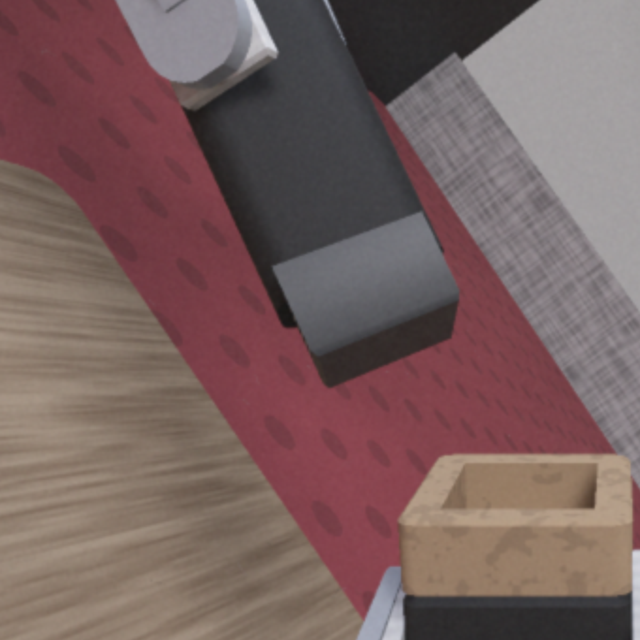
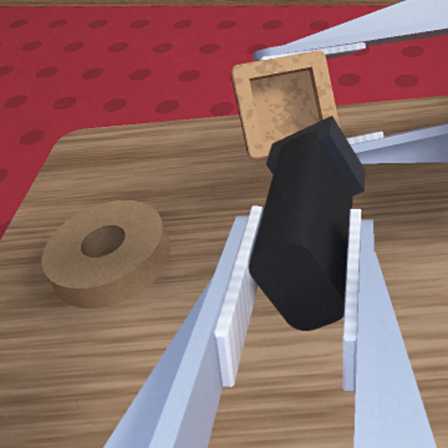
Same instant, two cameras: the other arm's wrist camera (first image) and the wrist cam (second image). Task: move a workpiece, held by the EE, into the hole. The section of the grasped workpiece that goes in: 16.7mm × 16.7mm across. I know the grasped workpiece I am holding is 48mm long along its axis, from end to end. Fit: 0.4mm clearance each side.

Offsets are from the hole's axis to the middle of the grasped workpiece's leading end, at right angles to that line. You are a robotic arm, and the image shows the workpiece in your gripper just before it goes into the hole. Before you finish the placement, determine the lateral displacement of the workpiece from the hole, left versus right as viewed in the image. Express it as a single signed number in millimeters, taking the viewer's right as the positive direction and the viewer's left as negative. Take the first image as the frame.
-15.0 mm

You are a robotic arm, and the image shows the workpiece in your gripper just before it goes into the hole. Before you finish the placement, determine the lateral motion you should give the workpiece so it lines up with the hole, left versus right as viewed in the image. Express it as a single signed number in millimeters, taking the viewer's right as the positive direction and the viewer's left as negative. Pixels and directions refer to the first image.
+15.0 mm

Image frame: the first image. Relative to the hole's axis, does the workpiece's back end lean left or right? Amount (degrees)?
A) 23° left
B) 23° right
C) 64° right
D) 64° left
A

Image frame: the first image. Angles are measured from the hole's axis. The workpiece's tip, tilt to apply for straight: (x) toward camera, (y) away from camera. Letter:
y

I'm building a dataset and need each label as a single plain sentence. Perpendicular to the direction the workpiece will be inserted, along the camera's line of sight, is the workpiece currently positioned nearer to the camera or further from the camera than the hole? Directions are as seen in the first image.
It is positioned nearer to the camera.

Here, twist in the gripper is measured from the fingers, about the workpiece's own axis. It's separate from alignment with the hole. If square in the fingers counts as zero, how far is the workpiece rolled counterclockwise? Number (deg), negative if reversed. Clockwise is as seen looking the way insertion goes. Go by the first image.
29

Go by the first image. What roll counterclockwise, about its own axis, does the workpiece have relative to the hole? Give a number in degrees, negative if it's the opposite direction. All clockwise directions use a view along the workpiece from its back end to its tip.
19

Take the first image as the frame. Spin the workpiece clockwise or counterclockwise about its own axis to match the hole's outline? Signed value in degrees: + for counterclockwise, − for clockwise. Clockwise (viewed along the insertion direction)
-19
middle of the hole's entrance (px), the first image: (525, 484)
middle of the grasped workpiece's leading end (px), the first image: (391, 346)
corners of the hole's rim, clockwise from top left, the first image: (465, 463), (598, 463), (595, 508), (440, 508)
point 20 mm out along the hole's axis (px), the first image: (521, 322)
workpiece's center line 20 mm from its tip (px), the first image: (319, 193)
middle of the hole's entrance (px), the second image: (287, 104)
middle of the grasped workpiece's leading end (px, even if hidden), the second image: (319, 154)
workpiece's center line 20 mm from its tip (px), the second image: (312, 201)
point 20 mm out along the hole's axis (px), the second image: (294, 98)
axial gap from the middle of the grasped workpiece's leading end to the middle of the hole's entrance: 17.7 mm
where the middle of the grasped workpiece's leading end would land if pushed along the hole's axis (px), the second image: (310, 153)
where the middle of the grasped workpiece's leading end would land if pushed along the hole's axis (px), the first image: (399, 493)

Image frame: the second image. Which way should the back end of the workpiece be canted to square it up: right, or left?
It should be canted right.

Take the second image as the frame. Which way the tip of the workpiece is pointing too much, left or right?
It points too much to the right.
